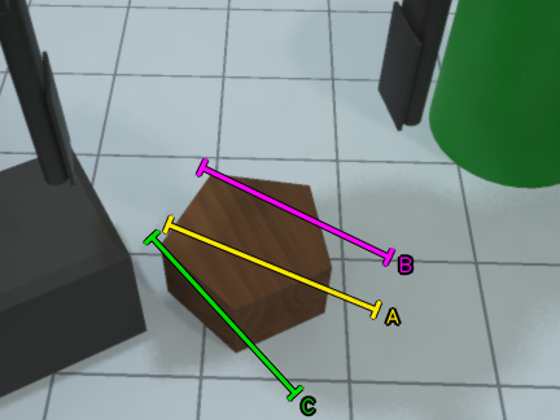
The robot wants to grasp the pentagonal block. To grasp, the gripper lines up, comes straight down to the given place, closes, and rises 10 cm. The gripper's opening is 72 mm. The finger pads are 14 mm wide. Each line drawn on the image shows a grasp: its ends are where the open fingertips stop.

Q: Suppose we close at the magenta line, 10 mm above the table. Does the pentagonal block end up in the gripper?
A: No
